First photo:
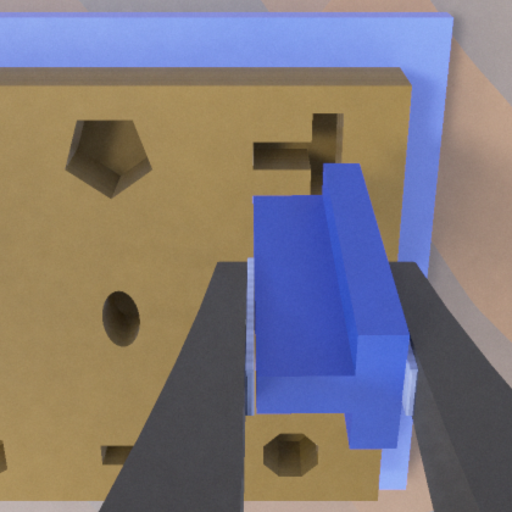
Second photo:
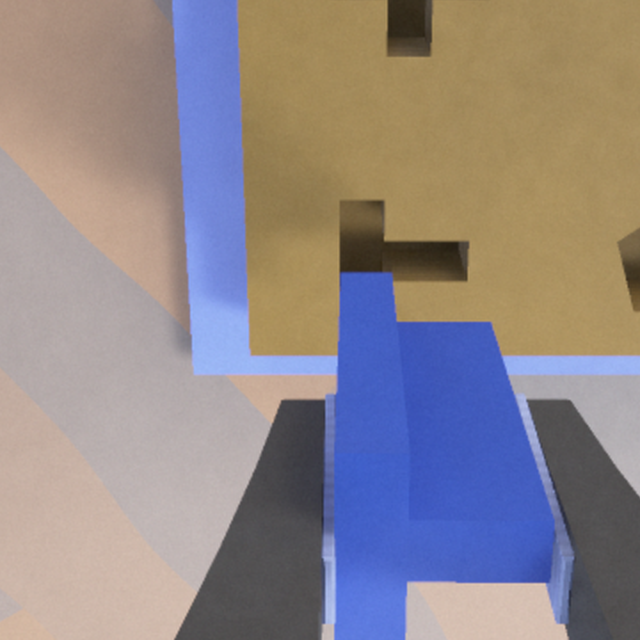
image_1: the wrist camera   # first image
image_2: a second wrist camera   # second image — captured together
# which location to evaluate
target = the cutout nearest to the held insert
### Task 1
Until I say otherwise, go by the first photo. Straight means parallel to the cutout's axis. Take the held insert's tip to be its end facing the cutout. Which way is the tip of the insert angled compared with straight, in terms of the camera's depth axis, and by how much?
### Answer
Toward the camera, 4°
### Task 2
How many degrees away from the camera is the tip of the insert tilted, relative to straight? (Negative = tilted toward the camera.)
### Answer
-4°
